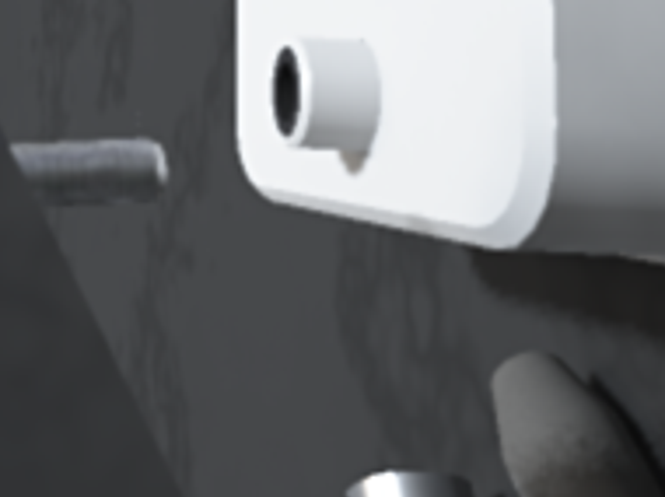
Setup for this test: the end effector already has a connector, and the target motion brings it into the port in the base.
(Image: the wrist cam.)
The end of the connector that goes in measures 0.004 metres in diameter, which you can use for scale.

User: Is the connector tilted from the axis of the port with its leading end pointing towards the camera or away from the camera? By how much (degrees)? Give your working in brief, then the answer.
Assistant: Leading end at (161, 169)
10 mm back along its center line: (6, 176)
If it were straight, that would be at (7, 162)
The difference has a component of 0.9 px away from the camera
At about 2.22 px/mm, that's 0.9 / 2.22 = 0.4 mm
Its tail end leans asin(0.4 / 10) = 2° that way, so its leading end points towards the camera
=> Towards, 2°
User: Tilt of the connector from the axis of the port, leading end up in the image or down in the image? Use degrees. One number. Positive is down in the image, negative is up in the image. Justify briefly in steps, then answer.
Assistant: Leading end at (161, 169)
10 mm back along its center line: (6, 176)
If it were straight, that would be at (7, 162)
The difference has a component of 14.4 px down in the image
At about 15.92 px/mm, that's 14.4 / 15.92 = 0.9 mm
Its tail end leans asin(0.9 / 10) = 5° that way, so its leading end points up in the image
=> -5
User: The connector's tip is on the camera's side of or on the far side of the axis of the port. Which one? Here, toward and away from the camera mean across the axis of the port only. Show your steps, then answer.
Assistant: Leading end at (161, 169), port at (286, 91)
Gap along the axis ≈ 13.8 mm
Pushed straight in, it lands at (372, 179)
Its miss has a component of 85.4 px towards the camera
Scale that way ≈ 4.92 px/mm
Offset = 85.4 / 4.92 = 17.4 mm
=> Camera's side
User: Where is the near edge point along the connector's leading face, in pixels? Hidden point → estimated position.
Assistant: (165, 170)
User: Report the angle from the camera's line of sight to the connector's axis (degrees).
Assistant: 79°
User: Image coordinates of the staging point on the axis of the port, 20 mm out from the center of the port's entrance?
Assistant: (28, 78)
